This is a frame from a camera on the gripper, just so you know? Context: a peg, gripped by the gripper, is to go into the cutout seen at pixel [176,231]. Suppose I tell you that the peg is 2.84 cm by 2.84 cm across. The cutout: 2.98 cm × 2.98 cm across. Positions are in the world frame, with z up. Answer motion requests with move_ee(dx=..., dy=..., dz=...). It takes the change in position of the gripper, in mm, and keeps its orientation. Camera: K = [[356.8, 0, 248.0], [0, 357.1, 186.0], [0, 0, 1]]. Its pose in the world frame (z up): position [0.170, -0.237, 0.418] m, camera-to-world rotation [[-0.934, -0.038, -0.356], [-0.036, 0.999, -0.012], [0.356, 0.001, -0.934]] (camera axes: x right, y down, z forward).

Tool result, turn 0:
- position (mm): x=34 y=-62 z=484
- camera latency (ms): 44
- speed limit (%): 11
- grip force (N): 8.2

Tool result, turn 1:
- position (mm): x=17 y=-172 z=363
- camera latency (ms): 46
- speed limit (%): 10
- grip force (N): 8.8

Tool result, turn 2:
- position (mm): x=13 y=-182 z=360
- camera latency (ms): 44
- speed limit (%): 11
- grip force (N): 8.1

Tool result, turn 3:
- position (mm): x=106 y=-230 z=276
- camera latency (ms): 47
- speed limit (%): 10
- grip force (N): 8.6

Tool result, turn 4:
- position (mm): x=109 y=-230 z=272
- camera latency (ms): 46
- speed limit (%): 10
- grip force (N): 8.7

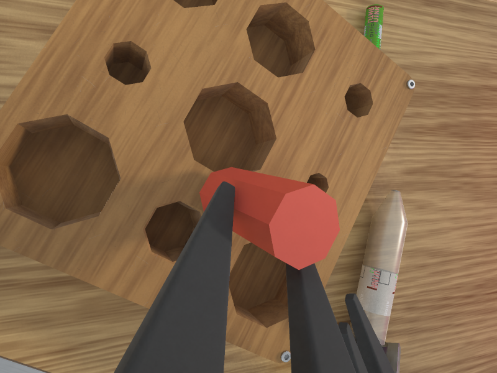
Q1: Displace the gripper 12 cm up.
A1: move_ee(dx=0, dy=0, dz=120)

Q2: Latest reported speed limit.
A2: 10%

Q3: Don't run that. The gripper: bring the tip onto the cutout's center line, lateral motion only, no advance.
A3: move_ee(dx=24, dy=20, dz=0)

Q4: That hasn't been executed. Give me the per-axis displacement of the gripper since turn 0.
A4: x=75 y=-168 z=-212
